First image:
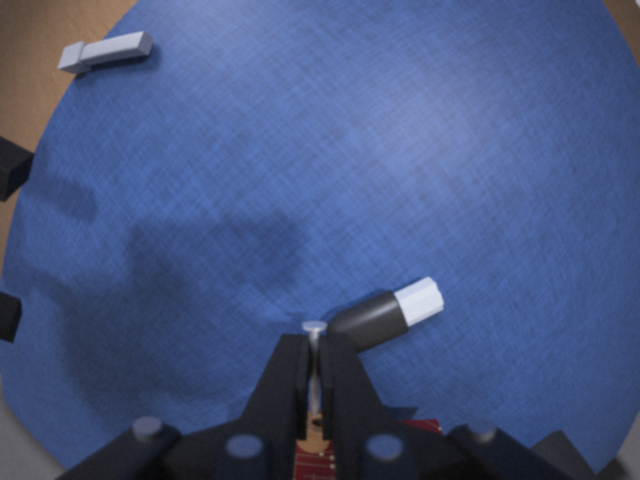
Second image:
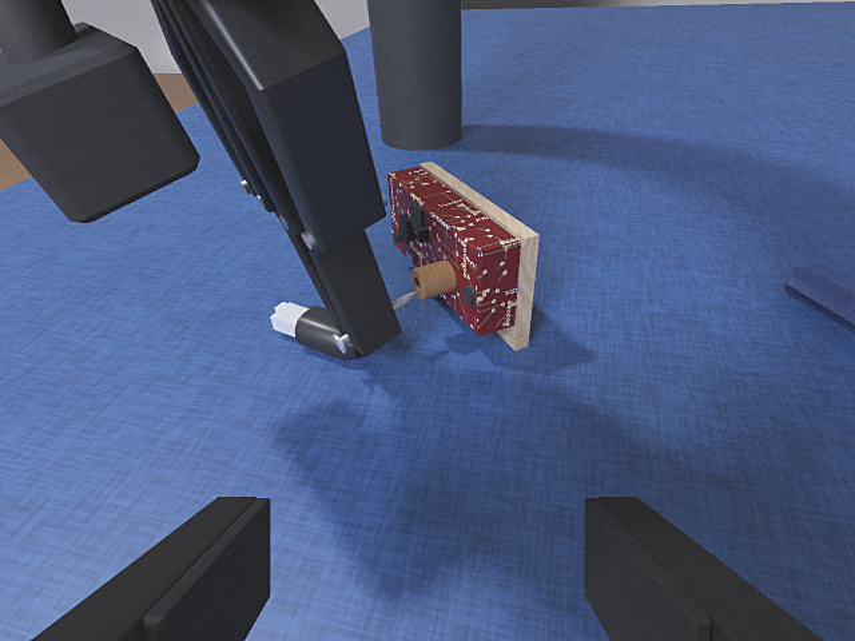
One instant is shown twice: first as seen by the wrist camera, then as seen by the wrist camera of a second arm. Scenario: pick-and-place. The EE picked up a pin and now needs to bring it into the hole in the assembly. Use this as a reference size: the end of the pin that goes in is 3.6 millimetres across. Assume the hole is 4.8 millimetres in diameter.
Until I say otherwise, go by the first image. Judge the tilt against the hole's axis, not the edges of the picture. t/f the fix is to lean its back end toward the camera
true

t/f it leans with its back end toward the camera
false
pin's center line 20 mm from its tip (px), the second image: (375, 319)
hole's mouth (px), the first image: (318, 420)
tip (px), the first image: (314, 416)

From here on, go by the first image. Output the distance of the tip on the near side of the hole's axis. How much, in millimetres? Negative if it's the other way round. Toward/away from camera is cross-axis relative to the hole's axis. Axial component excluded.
-1.3
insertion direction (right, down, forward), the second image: [0.90, -0.29, 0.32]
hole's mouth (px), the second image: (417, 285)
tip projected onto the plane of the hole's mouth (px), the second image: (419, 290)

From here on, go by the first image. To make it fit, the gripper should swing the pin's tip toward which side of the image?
Left

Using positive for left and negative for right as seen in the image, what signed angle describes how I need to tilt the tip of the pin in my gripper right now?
12°
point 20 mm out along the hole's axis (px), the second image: (367, 299)
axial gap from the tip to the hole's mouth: 0.2 mm
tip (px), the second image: (418, 290)
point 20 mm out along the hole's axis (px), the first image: (330, 382)
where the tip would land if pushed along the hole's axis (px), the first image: (314, 416)

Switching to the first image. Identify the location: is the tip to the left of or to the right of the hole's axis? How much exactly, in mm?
left, 1.9 mm

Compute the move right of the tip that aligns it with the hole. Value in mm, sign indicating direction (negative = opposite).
1.9
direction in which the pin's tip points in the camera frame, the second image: [0.78, -0.54, 0.30]

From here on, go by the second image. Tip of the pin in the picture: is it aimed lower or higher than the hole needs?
higher

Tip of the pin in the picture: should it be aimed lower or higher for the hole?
lower
